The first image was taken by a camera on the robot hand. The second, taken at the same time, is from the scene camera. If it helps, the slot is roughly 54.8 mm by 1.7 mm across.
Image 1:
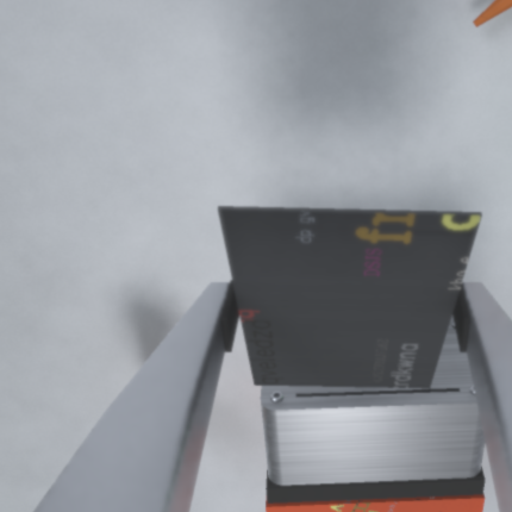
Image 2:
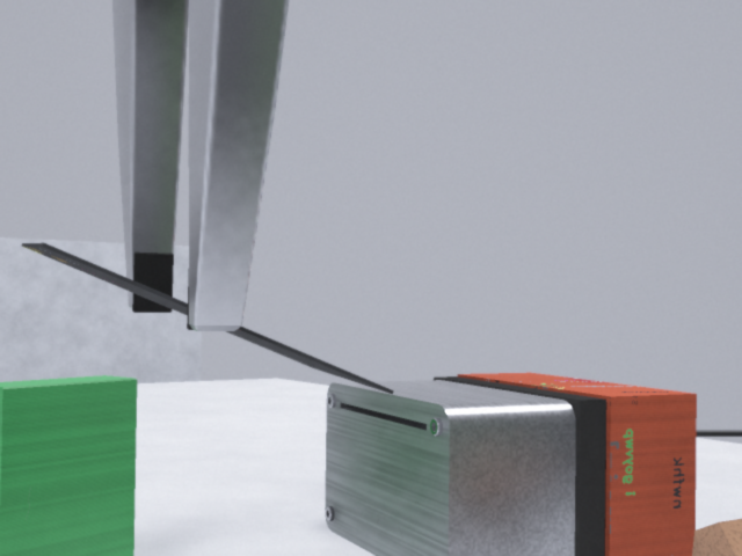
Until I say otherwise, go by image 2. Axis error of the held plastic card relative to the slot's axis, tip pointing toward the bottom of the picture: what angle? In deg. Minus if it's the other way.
22
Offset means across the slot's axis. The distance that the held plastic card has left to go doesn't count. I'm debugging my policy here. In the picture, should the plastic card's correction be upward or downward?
Downward
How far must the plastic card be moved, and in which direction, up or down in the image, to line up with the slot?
10 mm down
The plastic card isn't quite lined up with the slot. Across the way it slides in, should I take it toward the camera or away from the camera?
away
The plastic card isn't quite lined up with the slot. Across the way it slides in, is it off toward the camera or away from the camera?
toward
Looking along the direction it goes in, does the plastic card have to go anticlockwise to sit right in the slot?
Yes
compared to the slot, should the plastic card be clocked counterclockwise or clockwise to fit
counterclockwise
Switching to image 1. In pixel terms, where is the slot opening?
(378, 392)
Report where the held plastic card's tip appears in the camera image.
(342, 385)
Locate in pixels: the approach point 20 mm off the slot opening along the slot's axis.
(379, 346)
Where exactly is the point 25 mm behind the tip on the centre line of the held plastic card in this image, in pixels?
(344, 348)
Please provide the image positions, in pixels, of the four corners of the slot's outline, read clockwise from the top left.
(298, 393), (457, 388), (458, 391), (297, 397)
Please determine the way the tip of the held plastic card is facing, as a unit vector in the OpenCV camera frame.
[-0.03, 0.56, 0.83]
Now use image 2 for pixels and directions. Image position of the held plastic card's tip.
(350, 378)
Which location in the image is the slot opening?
(379, 415)
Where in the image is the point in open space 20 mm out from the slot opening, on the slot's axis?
(312, 417)
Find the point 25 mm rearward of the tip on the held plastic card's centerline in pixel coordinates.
(265, 343)
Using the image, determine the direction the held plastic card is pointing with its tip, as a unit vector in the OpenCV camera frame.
[0.84, 0.39, 0.37]
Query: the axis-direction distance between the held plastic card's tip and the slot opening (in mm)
15
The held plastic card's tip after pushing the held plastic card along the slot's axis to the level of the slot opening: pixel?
(400, 377)
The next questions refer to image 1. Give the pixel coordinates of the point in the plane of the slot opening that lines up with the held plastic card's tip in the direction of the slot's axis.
(342, 419)
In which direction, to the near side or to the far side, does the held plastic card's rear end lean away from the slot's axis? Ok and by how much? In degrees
22° to the near side
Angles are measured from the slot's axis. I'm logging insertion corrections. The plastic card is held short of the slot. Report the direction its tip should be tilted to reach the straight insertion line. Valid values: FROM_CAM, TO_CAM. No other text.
TO_CAM
